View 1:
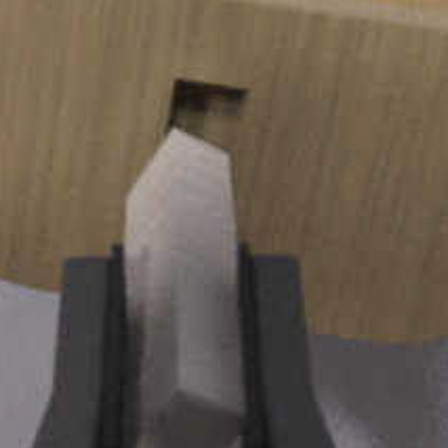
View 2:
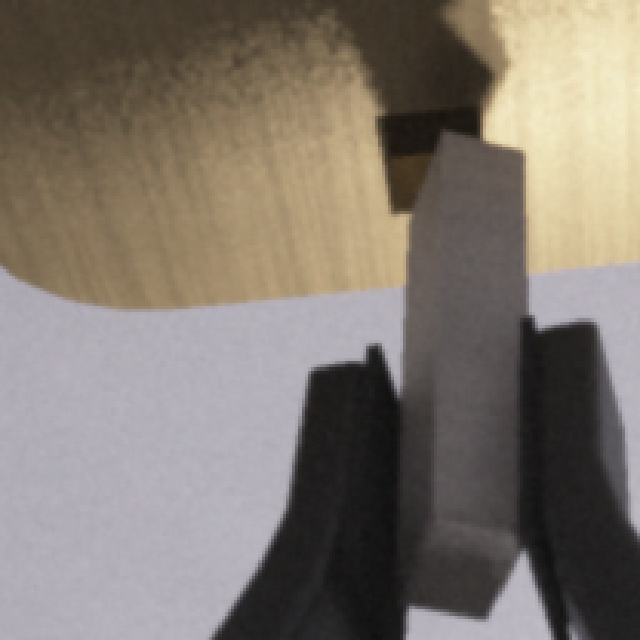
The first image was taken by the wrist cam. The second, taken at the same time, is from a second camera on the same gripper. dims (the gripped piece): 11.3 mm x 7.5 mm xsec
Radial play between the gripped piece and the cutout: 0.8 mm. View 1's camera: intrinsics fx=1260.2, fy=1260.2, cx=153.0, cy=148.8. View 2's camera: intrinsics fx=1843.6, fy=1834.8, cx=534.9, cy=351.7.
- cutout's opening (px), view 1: (203, 133)
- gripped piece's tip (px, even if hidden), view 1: (176, 173)
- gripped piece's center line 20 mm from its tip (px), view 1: (179, 279)
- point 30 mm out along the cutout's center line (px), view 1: (198, 253)
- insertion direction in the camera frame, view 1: [0.05, -0.42, 0.91]
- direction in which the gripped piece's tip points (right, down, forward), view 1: [0.00, -0.55, 0.84]
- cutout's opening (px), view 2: (434, 162)
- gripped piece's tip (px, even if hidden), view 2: (465, 184)
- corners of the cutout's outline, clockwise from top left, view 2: (378, 118), (478, 108), (488, 203), (393, 213)
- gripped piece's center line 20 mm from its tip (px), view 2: (463, 340)
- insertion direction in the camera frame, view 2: [-0.10, -0.79, 0.61]
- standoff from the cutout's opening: 6.0 mm
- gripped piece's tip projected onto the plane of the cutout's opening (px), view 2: (460, 136)
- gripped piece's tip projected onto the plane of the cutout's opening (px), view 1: (178, 152)
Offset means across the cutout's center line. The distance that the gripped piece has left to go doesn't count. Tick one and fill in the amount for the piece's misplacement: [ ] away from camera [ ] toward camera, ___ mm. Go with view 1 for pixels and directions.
Away from camera, 2.8 mm
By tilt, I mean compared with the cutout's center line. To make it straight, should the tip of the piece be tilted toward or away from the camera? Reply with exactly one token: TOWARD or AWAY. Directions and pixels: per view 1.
AWAY
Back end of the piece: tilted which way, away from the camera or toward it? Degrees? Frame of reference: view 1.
Away from the camera, 8°
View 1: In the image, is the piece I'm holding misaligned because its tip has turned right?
No
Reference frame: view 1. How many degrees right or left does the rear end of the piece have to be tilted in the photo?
3° left.
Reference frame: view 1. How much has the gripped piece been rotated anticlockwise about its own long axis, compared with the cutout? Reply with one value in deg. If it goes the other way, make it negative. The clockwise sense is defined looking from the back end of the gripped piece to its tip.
-21
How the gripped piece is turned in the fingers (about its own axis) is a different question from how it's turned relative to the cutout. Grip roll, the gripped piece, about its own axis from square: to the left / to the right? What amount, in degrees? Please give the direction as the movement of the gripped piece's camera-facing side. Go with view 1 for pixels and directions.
31° right
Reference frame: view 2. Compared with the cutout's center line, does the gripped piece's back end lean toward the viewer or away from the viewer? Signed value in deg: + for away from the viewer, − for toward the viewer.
-8
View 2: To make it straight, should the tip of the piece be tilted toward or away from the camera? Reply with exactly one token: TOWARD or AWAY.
TOWARD
